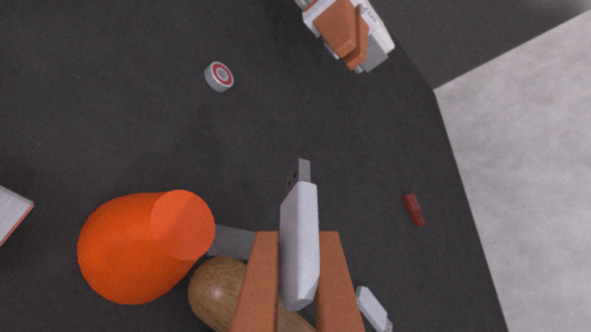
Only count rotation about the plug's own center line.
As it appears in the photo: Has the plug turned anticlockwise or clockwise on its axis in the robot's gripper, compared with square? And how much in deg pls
23° clockwise

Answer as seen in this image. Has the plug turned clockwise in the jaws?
Yes

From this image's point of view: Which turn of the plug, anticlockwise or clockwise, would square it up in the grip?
Anticlockwise
